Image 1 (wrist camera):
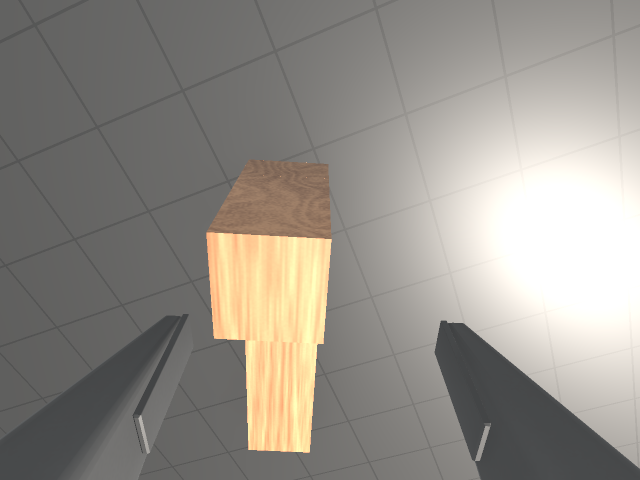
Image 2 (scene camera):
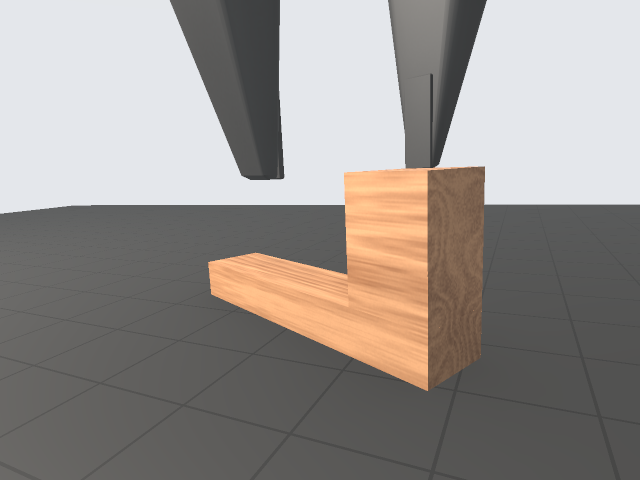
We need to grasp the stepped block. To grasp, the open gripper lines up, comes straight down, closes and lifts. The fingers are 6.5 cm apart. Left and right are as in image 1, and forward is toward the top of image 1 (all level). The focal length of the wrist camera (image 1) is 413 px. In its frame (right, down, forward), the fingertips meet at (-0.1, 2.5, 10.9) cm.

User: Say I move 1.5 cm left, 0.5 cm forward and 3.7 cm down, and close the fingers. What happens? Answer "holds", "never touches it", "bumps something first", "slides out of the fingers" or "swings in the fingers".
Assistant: holds
